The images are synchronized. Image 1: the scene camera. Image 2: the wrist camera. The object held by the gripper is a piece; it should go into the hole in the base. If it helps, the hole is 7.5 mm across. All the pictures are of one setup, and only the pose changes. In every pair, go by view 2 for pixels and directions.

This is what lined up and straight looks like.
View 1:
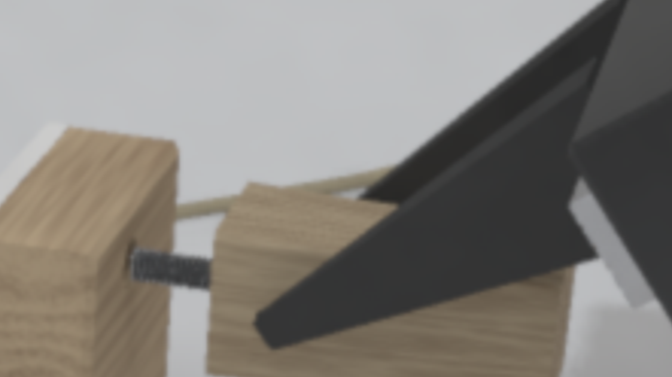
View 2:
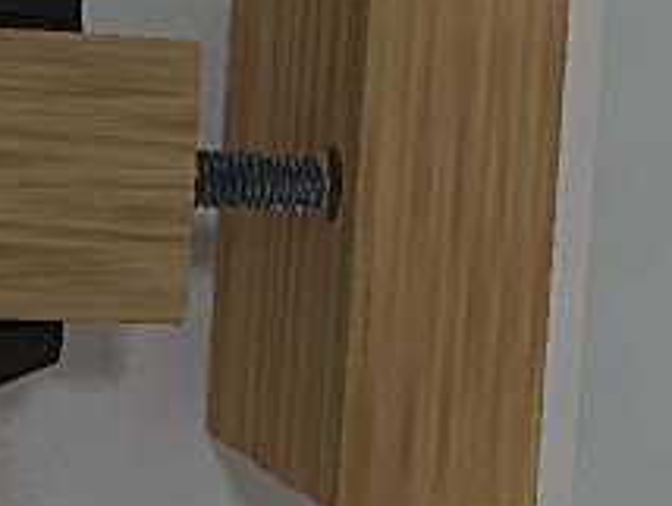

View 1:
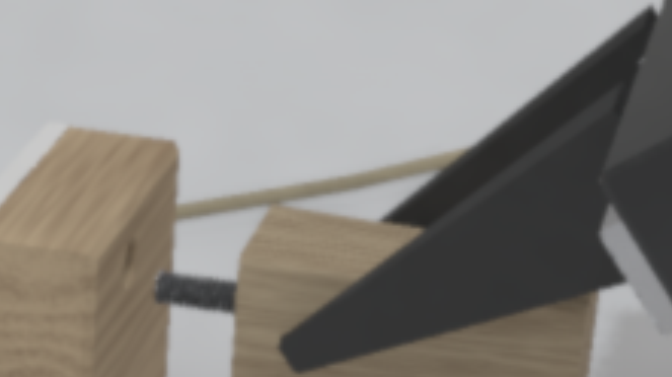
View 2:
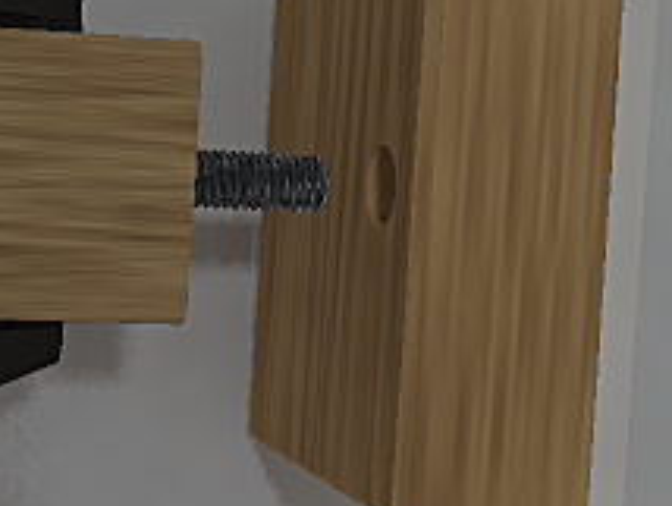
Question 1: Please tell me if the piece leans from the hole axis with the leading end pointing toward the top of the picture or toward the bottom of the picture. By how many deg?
0°

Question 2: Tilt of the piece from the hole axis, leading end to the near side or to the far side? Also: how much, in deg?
0°

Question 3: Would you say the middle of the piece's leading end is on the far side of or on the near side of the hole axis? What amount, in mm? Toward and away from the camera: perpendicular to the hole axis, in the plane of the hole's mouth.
3.6 mm to the far side

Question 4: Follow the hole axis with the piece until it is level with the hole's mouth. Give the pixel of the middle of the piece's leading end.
(368, 186)

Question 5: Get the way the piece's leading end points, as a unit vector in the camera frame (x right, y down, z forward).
[0.85, 0.04, 0.52]

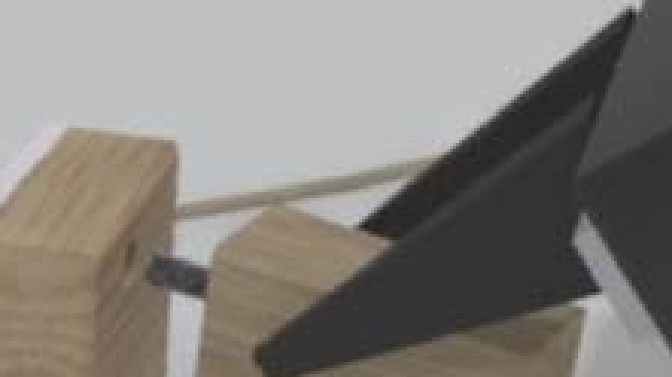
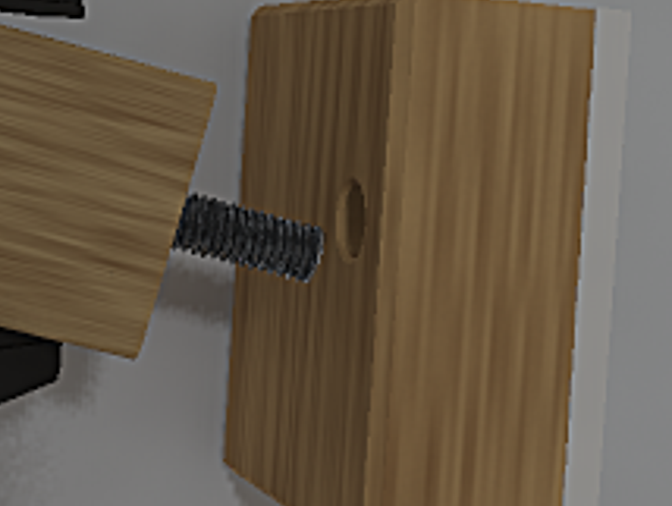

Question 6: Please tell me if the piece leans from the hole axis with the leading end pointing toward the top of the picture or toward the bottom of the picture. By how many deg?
13° down

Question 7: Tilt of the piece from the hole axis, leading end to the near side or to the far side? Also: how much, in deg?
4° to the near side

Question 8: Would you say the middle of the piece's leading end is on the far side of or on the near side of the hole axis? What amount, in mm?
1.9 mm to the far side

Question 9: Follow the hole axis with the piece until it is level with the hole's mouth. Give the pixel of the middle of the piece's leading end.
(342, 256)

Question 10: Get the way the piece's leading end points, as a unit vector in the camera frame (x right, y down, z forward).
[0.85, 0.27, 0.45]

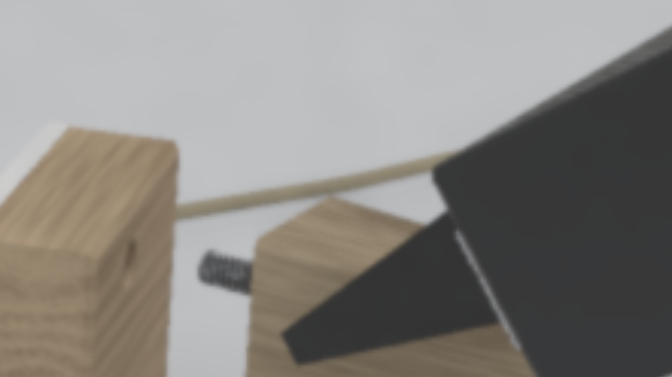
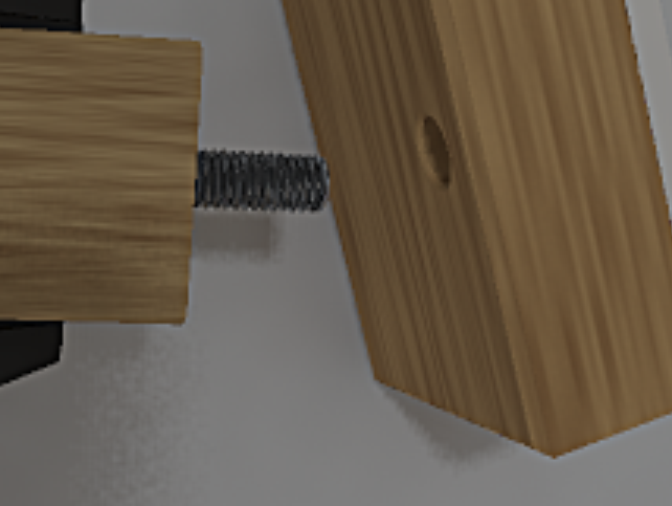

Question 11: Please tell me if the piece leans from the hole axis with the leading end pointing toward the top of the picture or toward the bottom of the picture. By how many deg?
18° down

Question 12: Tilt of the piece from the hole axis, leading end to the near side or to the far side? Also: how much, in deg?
3° to the far side

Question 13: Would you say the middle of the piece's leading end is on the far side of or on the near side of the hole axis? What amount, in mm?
1.5 mm to the near side

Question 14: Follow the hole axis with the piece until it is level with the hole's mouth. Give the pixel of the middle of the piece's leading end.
(438, 152)

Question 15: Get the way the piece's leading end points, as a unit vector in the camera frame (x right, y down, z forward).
[0.85, 0.04, 0.52]
